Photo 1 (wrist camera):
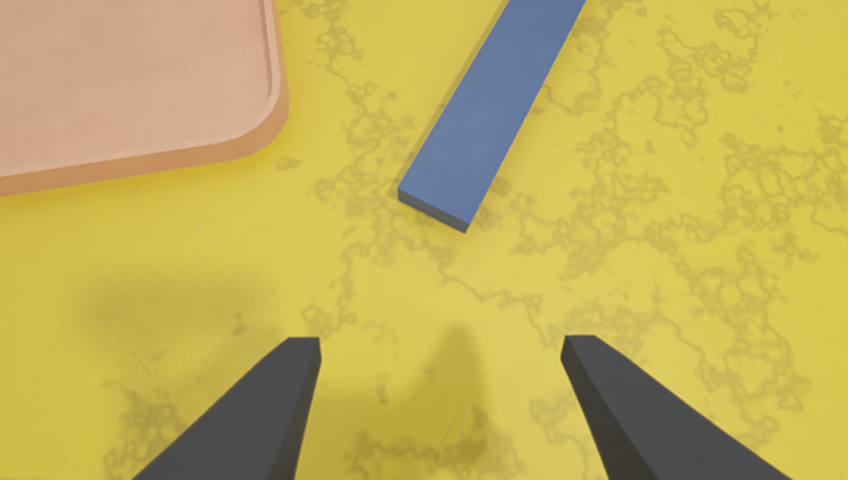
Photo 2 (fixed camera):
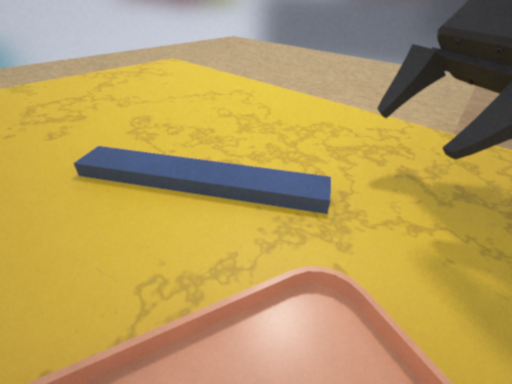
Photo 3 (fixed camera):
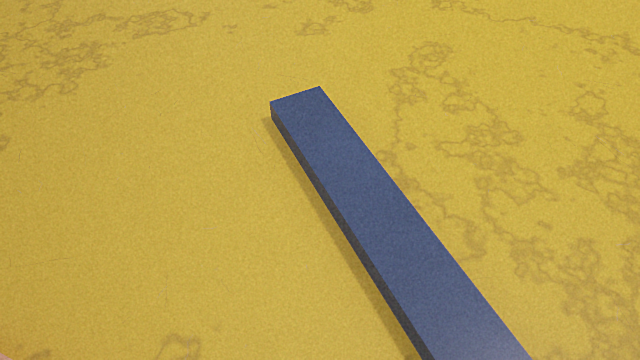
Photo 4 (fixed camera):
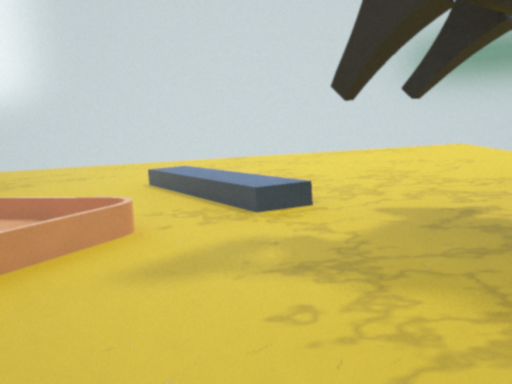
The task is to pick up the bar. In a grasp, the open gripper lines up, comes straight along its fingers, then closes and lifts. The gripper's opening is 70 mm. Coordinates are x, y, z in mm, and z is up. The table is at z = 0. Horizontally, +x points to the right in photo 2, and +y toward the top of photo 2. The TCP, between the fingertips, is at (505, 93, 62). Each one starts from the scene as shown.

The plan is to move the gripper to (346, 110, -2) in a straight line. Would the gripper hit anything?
Yes.

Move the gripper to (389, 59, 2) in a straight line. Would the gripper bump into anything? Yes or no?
Yes

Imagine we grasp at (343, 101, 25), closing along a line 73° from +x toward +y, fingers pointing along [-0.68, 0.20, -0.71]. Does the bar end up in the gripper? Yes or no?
No

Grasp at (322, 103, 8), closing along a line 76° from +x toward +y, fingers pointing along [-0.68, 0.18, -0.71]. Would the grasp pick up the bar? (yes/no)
yes

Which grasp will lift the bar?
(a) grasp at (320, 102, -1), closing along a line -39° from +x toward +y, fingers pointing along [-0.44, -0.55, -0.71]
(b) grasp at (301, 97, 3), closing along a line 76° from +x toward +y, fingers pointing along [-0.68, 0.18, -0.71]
(b)
